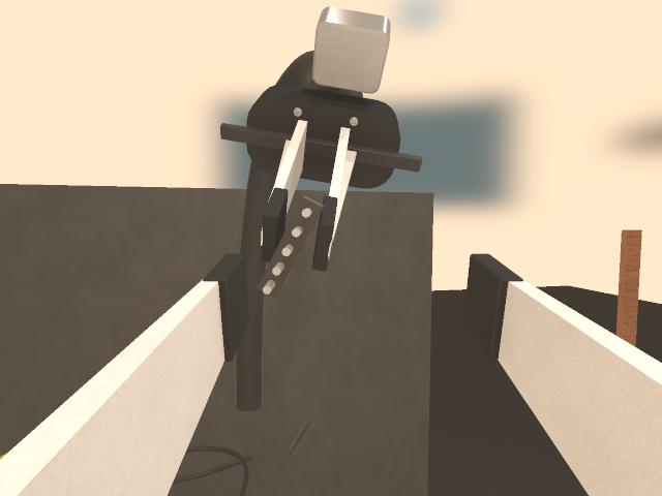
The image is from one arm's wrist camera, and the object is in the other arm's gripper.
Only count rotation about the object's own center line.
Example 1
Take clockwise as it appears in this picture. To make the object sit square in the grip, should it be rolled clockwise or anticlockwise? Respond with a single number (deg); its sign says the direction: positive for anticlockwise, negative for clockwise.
18
